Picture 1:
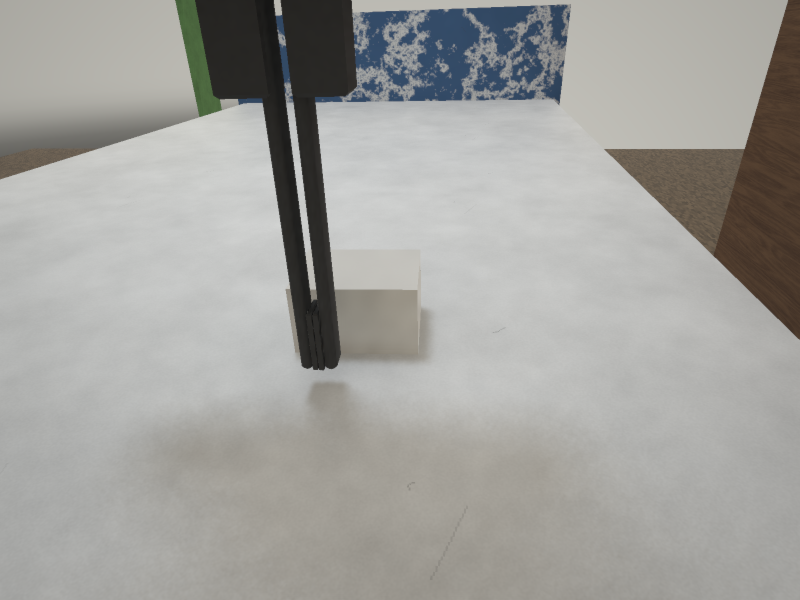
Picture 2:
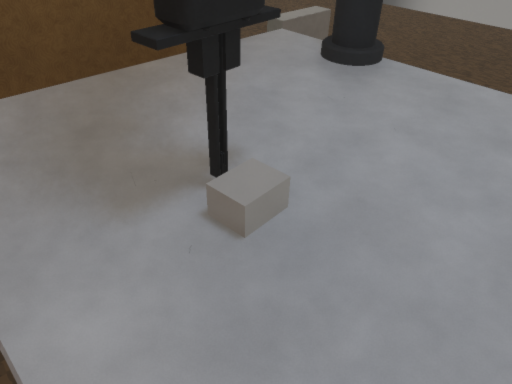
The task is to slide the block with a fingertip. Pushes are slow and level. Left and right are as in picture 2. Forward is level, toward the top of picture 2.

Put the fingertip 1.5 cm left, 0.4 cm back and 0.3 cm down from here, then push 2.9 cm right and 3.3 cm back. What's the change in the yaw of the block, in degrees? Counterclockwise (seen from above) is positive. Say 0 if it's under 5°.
19
